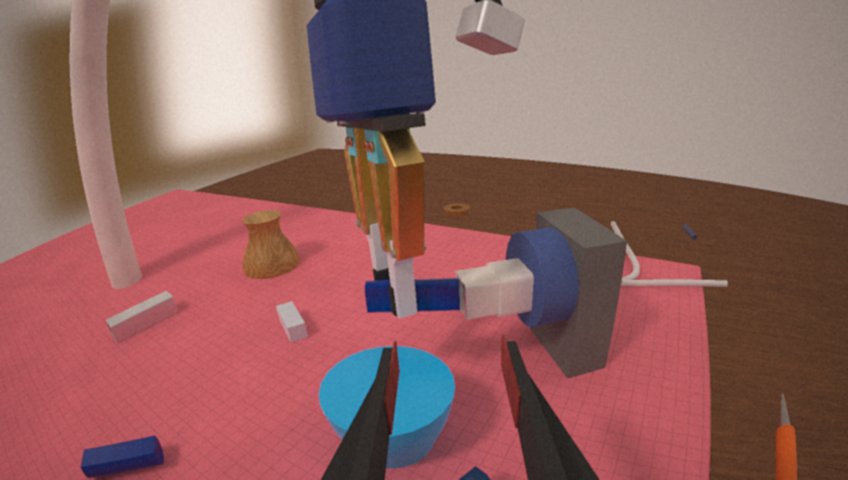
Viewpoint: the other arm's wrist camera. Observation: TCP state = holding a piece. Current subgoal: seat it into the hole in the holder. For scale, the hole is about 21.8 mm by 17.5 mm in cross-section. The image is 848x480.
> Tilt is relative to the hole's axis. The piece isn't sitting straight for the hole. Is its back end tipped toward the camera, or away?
Away
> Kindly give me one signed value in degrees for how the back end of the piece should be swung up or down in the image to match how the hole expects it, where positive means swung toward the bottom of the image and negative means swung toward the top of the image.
+7°
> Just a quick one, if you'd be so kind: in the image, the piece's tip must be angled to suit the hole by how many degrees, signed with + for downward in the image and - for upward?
-7°
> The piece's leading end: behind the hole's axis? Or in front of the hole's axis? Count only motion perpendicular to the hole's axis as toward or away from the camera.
in front
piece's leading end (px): (459, 294)
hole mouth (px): (460, 295)
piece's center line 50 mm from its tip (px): (377, 296)
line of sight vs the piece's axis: 88 deg
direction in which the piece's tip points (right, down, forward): [1.00, -0.04, -0.04]
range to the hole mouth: 27.8 cm
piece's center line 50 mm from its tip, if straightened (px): (377, 306)
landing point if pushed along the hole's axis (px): (465, 292)
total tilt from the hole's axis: 13 deg
